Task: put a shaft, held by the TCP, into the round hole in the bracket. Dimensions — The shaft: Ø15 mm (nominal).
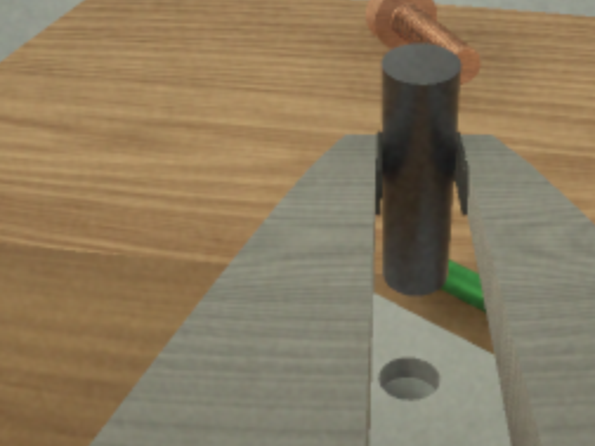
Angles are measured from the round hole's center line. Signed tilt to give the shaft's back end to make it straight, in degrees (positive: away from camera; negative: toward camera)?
+8.0°
